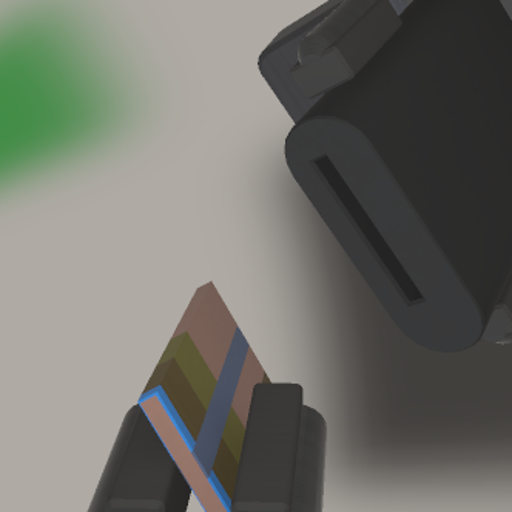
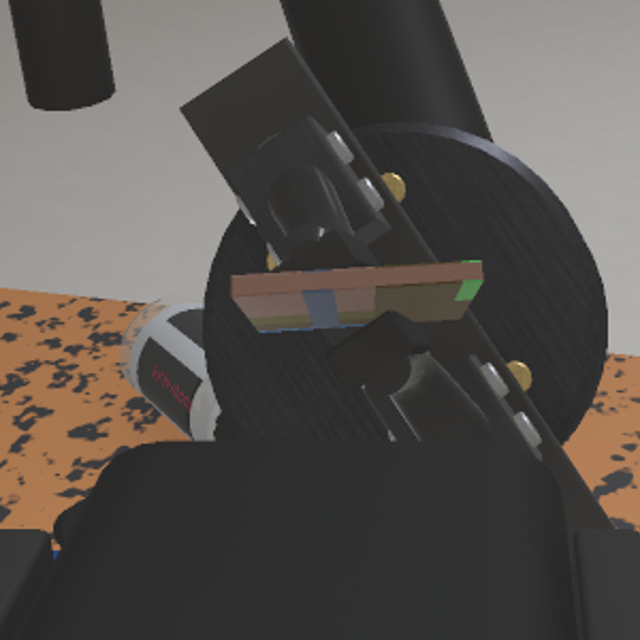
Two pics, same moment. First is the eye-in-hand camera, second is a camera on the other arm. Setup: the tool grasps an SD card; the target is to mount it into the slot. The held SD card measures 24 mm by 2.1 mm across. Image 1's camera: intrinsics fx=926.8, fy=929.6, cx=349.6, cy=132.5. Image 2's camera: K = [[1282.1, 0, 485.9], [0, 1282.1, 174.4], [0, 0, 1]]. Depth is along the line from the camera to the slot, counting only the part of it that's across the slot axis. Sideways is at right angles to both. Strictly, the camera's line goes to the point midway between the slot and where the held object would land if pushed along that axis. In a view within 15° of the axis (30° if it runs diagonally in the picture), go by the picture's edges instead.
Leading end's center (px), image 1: x=251, y=363
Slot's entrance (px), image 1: x=368, y=232
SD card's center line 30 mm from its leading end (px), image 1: x=215, y=492
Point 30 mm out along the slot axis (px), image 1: x=261, y=386
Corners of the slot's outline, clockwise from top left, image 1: x=312, y=163, x=325, y=157, x=422, y=299, x=408, y=303
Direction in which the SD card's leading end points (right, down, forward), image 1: [0.01, -0.16, 0.99]
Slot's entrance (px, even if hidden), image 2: x=305, y=498
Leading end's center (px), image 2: x=358, y=278
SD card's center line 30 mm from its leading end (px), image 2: x=360, y=315
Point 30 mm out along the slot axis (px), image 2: x=343, y=340
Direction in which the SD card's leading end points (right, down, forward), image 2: [0.09, -0.22, -0.97]
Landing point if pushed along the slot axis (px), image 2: x=335, y=376
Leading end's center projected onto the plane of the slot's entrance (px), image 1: x=319, y=269

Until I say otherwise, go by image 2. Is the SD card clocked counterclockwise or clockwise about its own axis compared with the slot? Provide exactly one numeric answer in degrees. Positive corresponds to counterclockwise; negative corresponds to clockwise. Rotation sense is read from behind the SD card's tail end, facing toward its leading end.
-3

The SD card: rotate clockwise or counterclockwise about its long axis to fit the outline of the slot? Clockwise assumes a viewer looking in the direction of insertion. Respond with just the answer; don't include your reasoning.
Counterclockwise

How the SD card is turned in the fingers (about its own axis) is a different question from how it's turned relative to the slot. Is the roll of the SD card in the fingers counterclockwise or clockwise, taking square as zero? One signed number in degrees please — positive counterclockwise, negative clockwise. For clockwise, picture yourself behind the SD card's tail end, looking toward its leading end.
30

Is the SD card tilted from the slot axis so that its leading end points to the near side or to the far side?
Near side

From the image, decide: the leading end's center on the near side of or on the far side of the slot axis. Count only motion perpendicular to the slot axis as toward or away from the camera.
Near side

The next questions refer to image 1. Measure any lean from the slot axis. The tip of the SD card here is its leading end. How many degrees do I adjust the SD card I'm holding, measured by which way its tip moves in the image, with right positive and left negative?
9°

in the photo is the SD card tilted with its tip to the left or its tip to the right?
left

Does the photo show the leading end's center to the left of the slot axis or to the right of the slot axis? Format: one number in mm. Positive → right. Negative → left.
-2.5
